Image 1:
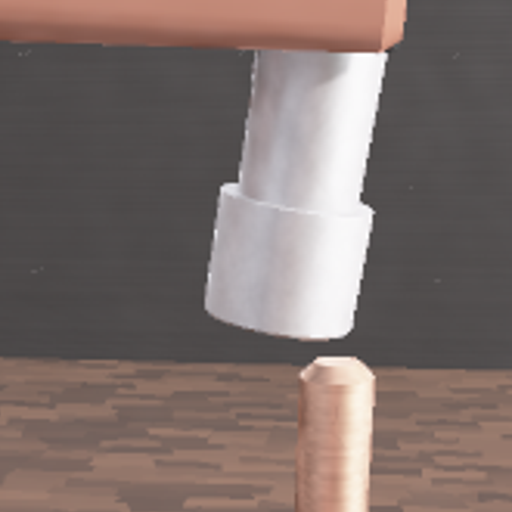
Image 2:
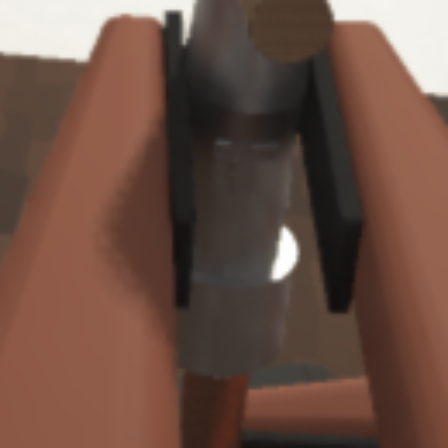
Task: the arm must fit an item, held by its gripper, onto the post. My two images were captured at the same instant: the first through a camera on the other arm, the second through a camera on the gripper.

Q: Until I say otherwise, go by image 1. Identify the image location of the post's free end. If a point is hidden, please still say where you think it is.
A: [337, 361]
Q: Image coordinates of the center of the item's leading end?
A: [277, 318]
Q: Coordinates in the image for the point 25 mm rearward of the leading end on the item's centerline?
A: [320, 63]
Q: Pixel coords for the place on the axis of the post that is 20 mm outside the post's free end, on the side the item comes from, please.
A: [346, 159]
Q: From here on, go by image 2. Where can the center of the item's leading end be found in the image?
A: [212, 332]
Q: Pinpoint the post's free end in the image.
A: [222, 315]
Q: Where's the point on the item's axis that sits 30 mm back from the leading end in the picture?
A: [240, 103]
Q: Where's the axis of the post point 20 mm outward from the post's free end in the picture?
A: [235, 188]
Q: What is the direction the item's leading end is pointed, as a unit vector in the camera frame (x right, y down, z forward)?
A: [-0.05, 0.87, 0.49]
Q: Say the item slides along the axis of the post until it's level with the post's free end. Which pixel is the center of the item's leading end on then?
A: [210, 357]
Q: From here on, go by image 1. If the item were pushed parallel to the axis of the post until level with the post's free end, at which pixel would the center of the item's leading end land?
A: [276, 356]
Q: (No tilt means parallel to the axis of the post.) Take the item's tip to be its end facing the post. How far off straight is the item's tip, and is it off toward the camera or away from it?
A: 2°, away from the camera
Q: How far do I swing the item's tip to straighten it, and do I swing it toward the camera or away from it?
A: 2°, toward the camera
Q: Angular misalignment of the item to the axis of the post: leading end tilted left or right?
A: Left
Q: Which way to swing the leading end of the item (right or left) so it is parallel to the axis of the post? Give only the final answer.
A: Right
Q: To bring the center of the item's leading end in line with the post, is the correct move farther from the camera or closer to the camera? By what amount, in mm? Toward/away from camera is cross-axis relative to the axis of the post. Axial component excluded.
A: Closer, 2 mm
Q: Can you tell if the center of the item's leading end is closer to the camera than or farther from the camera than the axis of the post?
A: Farther
